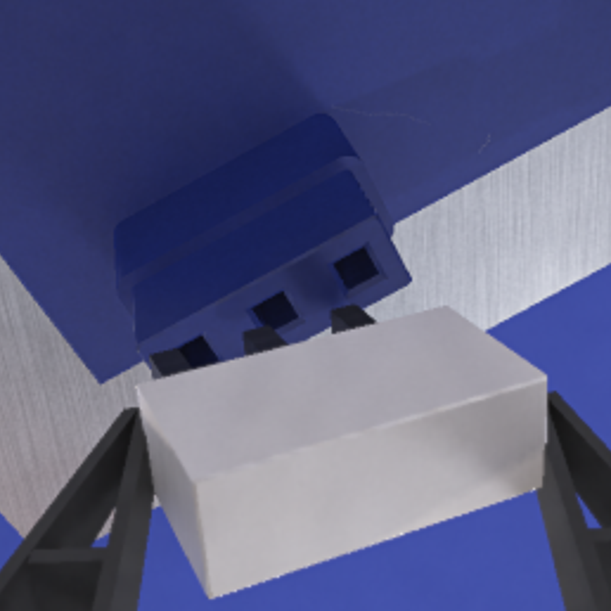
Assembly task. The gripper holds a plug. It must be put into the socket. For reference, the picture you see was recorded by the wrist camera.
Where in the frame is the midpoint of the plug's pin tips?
(257, 341)

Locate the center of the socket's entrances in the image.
(276, 315)

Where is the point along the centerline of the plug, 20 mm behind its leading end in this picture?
(319, 410)

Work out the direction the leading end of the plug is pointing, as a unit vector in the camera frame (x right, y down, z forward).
[-0.39, -0.32, 0.86]

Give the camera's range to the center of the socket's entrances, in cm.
13.5 cm

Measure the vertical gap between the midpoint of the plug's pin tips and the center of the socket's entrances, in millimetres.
4.6

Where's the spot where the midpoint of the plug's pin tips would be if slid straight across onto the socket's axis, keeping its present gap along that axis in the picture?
(282, 333)

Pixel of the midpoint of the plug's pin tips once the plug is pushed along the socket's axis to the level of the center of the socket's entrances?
(252, 323)

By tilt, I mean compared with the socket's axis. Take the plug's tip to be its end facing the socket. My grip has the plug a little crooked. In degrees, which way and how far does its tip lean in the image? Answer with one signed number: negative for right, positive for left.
13°

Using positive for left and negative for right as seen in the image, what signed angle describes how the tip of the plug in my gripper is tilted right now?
13°

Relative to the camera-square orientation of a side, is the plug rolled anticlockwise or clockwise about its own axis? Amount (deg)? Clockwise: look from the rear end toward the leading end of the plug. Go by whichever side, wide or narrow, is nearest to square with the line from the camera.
32 degrees clockwise

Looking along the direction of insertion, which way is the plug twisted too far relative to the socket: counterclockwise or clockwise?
clockwise

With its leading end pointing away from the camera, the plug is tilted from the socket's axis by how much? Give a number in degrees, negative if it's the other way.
+4

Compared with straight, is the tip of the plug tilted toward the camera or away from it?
The tip is tilted 4° away from the camera.
